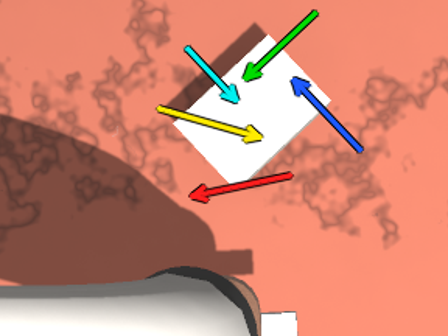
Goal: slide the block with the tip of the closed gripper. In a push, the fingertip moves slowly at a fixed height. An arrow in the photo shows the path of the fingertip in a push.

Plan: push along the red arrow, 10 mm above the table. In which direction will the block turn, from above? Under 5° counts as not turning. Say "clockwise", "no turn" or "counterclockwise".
clockwise
